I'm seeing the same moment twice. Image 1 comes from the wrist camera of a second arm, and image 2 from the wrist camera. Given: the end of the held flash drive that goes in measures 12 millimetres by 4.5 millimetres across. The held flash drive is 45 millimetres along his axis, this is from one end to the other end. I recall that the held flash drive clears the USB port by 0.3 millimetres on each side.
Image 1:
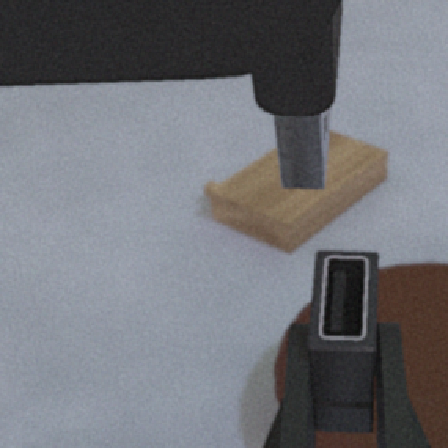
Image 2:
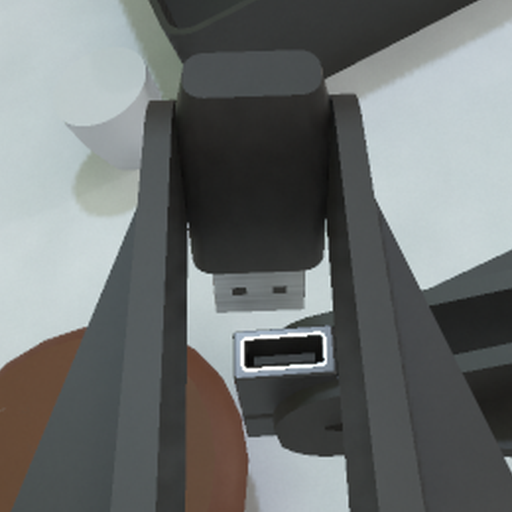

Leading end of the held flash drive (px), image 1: (307, 146)
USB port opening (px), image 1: (344, 296)
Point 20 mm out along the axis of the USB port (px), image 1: (342, 184)
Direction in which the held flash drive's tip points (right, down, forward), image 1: [0.00, 0.49, 0.87]
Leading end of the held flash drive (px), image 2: (259, 297)
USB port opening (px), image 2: (283, 351)
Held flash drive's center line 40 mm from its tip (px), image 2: (252, 106)
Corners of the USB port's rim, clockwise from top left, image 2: (243, 340), (322, 334), (324, 363), (244, 369)
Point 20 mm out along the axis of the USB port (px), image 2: (274, 286)
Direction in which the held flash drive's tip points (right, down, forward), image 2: [0.00, 0.63, 0.78]
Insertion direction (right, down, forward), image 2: [0.07, 0.63, 0.78]
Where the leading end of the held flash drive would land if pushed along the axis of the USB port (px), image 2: (272, 374)
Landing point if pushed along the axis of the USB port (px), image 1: (316, 283)

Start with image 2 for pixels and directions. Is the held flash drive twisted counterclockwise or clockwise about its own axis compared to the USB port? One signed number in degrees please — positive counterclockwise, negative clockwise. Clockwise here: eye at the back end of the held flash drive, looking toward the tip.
0

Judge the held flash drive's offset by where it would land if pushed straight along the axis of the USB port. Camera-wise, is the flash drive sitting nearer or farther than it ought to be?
nearer

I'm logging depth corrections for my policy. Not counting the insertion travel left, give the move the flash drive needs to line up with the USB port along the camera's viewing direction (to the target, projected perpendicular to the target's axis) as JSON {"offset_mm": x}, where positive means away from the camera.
{"offset_mm": 4}

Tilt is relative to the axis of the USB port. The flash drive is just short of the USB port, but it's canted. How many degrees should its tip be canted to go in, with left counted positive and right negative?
-4°

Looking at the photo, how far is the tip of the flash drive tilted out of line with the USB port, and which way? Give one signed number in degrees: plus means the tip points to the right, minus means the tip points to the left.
-4°

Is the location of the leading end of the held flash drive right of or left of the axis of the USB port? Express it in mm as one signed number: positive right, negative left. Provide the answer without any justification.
-2

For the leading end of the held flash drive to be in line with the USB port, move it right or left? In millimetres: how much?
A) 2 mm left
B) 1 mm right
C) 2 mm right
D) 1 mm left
C

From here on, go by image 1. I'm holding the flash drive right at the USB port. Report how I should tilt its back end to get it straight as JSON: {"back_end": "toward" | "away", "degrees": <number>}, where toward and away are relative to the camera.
{"back_end": "away", "degrees": 4}

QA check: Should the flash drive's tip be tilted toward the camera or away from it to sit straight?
The tip should be tilted 4° toward the camera.
